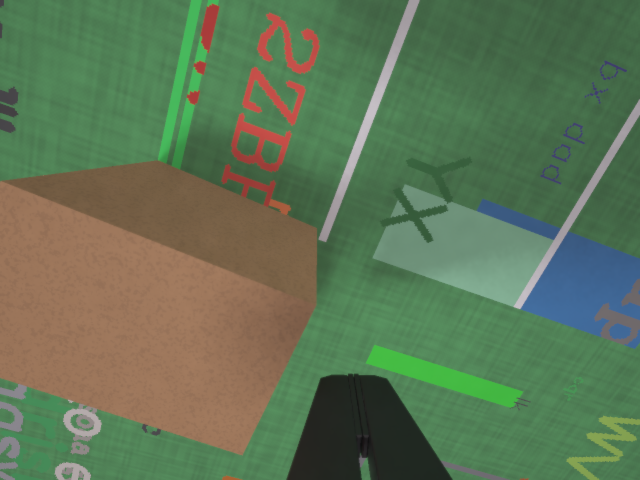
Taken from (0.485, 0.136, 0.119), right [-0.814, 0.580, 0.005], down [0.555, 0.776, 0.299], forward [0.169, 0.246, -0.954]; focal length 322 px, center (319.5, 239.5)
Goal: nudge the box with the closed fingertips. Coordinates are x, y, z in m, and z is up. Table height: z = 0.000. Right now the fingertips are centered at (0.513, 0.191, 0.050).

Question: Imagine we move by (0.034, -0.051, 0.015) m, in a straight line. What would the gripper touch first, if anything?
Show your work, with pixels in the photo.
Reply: Path of the gripper's tip: (352, 382) to (71, 347)
Height above the table: 0.050 m to 0.065 m
After 0.010 m, a finger hits the box at (273, 389).
Answer: The box

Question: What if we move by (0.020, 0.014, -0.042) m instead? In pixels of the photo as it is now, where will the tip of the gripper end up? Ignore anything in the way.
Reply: (320, 353)

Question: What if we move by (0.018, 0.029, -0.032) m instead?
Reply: (347, 394)
